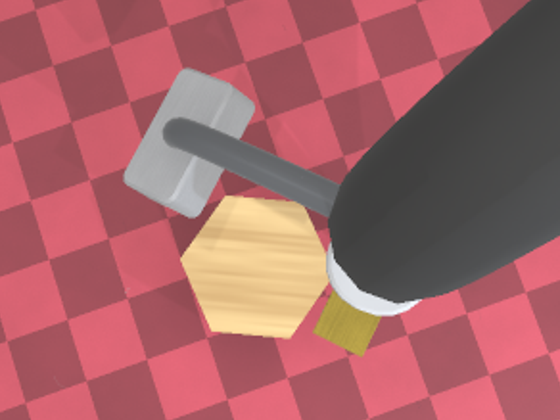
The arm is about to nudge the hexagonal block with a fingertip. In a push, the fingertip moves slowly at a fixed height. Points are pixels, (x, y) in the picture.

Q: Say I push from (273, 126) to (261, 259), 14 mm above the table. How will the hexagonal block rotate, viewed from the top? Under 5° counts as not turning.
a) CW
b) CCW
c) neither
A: c
